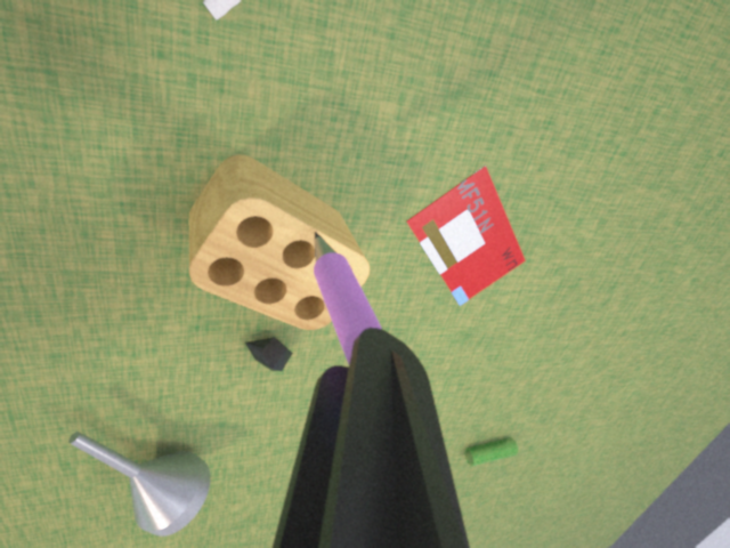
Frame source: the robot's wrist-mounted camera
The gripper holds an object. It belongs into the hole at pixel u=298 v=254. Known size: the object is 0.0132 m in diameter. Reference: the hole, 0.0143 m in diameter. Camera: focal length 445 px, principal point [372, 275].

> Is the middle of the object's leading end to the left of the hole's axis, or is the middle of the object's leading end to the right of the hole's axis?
Right
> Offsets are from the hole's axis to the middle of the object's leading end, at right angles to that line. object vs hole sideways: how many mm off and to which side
10 mm, right
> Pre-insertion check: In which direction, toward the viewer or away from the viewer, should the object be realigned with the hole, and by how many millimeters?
Away from the viewer, 7 mm
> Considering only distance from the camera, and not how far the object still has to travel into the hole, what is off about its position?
It is too close to the camera
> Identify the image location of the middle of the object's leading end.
[315, 233]
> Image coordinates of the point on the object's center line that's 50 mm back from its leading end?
[347, 305]
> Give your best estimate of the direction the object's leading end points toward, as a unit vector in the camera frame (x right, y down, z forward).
[-0.31, -0.55, 0.78]
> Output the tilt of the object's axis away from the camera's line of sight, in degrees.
31°
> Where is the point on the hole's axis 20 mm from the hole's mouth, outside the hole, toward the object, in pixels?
[308, 281]
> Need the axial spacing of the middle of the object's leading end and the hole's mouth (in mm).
1 mm
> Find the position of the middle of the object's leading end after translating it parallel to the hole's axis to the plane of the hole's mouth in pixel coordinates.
[315, 232]
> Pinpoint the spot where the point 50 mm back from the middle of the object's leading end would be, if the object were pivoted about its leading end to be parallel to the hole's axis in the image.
[348, 307]
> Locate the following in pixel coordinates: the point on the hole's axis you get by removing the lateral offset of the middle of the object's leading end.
[299, 255]
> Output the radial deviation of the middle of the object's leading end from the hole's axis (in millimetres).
12 mm
